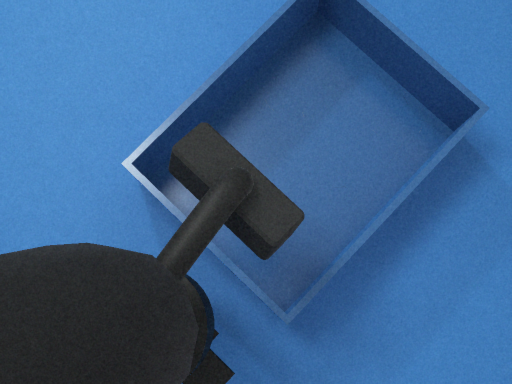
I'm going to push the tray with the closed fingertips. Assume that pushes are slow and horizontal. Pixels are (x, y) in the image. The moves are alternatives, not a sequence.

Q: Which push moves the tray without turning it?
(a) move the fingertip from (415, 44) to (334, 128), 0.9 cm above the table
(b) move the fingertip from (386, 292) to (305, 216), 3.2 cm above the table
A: (a)
